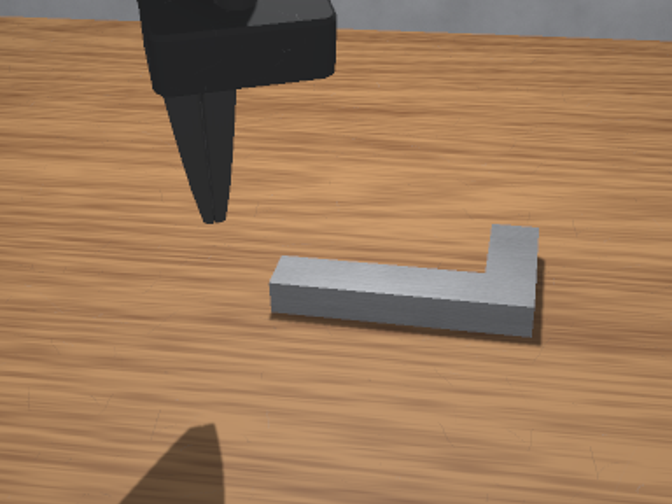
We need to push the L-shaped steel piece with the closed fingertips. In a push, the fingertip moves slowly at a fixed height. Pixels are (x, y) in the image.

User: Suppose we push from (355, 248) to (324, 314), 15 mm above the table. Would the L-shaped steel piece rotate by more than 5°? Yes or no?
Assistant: Yes

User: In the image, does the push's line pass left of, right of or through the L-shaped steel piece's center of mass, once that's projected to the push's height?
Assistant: Left of it

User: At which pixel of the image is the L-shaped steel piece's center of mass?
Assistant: (433, 286)
